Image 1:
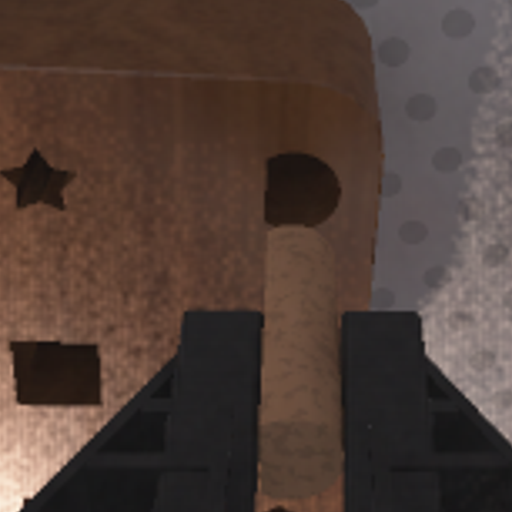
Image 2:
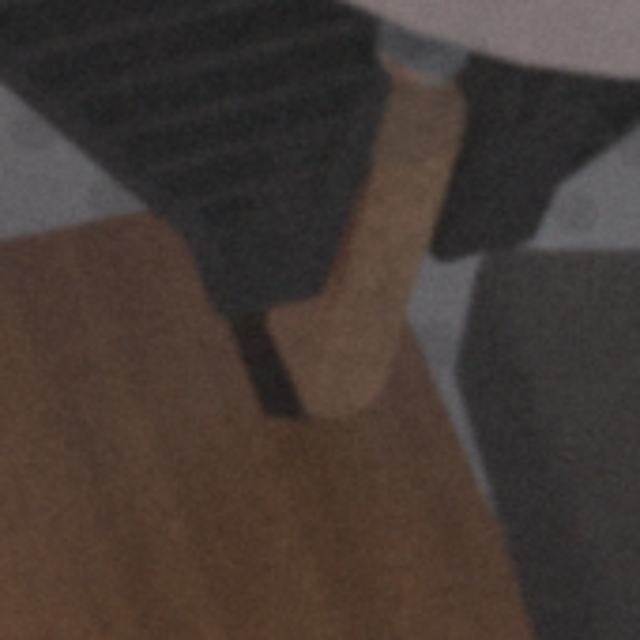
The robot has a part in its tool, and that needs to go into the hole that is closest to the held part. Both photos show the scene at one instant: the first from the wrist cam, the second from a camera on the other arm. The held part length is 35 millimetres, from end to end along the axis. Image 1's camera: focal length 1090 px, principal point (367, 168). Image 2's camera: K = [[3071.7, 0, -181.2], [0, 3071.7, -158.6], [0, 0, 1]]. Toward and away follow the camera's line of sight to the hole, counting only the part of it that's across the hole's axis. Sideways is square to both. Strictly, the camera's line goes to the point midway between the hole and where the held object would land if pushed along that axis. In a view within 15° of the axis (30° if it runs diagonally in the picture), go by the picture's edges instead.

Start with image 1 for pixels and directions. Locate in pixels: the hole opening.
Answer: (294, 192)

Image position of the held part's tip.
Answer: (292, 260)

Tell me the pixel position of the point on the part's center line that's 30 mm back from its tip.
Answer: (290, 426)

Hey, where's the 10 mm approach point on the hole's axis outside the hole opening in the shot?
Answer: (293, 237)

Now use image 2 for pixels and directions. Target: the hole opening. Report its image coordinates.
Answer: (286, 354)

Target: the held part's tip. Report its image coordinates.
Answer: (321, 358)

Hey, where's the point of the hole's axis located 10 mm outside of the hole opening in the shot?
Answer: (303, 294)

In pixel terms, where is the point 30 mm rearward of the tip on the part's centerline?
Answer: (380, 143)

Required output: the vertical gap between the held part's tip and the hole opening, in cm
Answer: 0.82 cm

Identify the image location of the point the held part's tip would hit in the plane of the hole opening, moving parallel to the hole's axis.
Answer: (306, 406)

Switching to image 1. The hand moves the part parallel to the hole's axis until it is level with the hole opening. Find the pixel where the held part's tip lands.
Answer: (292, 223)

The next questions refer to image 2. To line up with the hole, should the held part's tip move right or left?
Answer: left

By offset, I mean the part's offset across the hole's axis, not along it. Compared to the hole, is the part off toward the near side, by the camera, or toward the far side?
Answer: Toward the near side, 4.0 mm.

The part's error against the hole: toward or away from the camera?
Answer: Toward

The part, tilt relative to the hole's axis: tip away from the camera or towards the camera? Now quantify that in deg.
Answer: towards, 2°

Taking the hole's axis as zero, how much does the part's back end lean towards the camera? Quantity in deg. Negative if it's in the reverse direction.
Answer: -2

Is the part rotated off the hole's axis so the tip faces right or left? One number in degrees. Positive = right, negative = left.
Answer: 1

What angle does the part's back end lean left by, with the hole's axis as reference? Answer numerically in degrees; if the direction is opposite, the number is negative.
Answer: 1

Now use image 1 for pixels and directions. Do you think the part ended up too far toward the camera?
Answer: No
